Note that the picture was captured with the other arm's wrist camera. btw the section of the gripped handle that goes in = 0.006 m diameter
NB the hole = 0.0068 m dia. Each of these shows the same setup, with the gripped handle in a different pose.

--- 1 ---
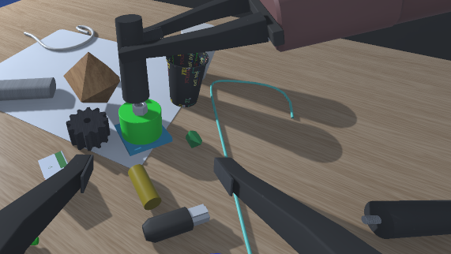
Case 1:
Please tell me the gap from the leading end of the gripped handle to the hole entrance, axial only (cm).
0.37 cm

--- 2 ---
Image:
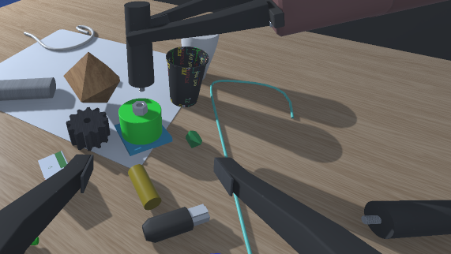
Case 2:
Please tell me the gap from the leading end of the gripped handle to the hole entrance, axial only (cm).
0.97 cm

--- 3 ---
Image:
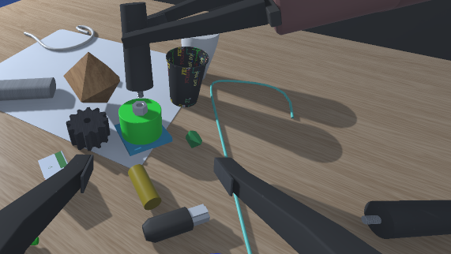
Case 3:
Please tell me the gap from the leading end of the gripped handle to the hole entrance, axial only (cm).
1.22 cm

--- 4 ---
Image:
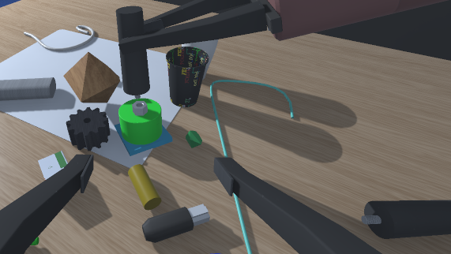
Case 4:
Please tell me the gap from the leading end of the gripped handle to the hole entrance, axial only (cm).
0.88 cm

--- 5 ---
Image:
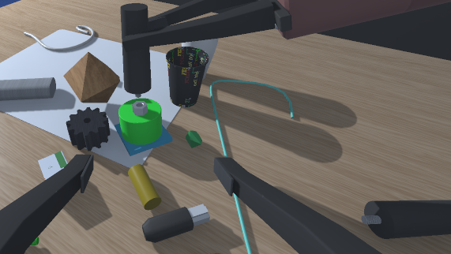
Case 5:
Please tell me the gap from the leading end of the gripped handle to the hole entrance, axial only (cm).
1.17 cm

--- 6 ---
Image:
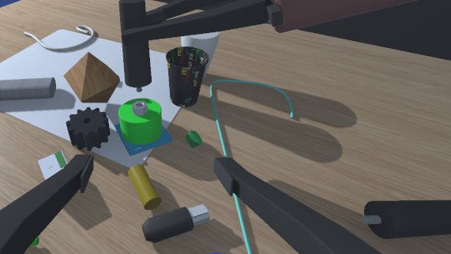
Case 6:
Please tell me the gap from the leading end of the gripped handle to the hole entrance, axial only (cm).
1.40 cm

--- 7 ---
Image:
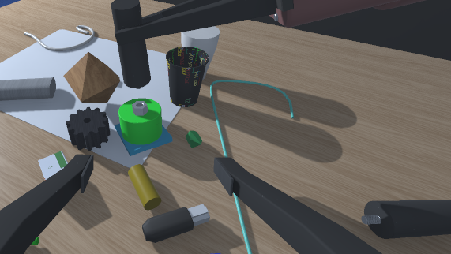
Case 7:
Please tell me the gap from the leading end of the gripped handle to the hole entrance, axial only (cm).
1.92 cm

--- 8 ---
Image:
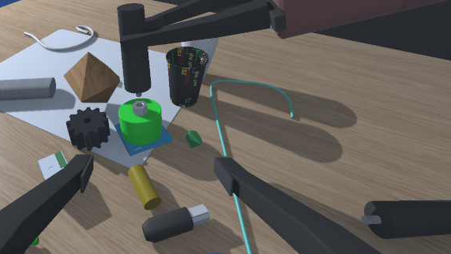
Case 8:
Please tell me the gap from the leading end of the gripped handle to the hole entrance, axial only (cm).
1.11 cm
